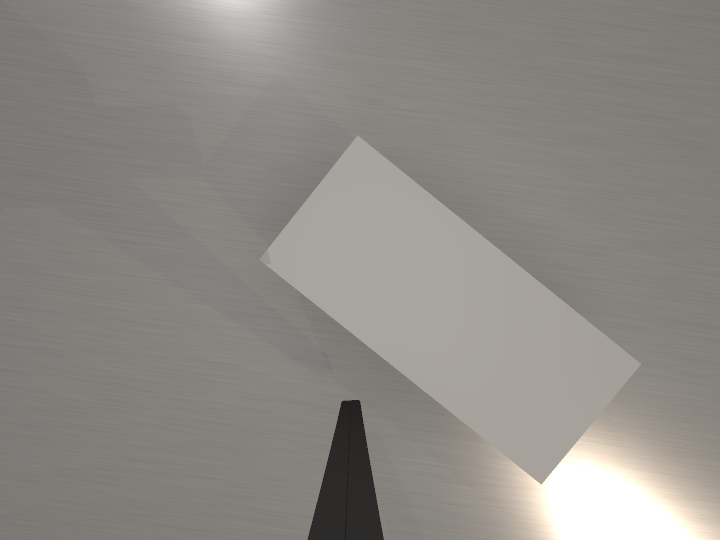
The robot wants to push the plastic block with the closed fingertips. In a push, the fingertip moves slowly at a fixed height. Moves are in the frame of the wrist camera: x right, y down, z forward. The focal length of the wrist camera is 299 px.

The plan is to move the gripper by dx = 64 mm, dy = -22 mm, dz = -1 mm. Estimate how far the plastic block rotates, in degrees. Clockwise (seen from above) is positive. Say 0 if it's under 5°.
-28

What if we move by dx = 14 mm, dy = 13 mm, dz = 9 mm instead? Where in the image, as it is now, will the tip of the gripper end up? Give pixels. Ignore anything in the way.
(383, 426)

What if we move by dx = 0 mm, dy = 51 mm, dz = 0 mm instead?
(351, 532)
